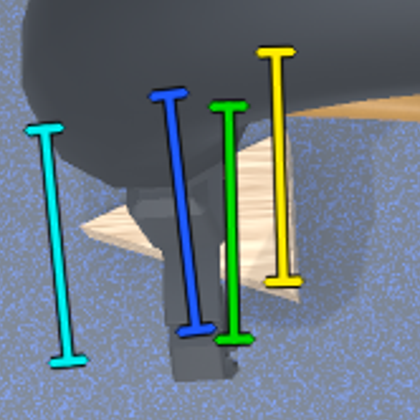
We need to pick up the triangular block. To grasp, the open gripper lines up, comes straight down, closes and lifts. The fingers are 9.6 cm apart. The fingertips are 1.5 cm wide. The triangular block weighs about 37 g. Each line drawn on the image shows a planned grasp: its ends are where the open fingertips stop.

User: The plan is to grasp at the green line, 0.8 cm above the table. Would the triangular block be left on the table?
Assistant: No.
